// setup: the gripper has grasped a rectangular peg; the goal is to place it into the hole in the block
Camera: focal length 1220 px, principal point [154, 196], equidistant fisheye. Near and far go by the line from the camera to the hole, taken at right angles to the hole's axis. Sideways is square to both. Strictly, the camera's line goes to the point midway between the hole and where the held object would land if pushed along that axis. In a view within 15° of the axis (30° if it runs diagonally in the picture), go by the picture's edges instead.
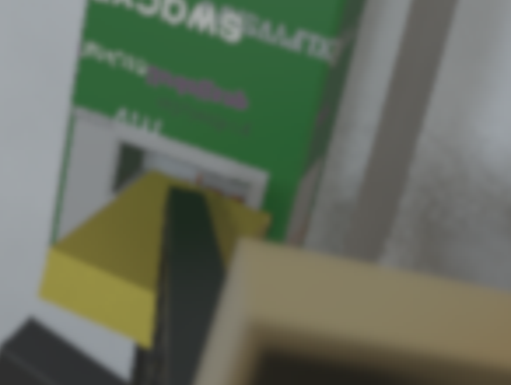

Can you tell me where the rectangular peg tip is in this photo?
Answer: [204, 212]
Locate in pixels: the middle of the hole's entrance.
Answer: [176, 191]
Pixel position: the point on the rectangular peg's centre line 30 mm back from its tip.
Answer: [126, 287]
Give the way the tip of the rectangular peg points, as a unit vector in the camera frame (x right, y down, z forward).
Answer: [0.37, -0.30, 0.88]
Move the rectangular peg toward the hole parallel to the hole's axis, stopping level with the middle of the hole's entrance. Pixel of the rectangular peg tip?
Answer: [213, 203]
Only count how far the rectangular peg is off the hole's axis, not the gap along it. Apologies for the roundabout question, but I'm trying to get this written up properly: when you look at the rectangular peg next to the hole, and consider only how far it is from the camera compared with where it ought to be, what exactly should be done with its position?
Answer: Move it farther from the camera
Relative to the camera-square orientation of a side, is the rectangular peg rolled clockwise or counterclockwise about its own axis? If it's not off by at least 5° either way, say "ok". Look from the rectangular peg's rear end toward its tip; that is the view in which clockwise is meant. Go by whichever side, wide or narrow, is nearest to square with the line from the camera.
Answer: Counterclockwise
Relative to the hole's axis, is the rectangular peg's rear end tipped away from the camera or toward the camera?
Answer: Toward
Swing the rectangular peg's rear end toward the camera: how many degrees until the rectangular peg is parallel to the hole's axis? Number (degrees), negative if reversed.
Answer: -5
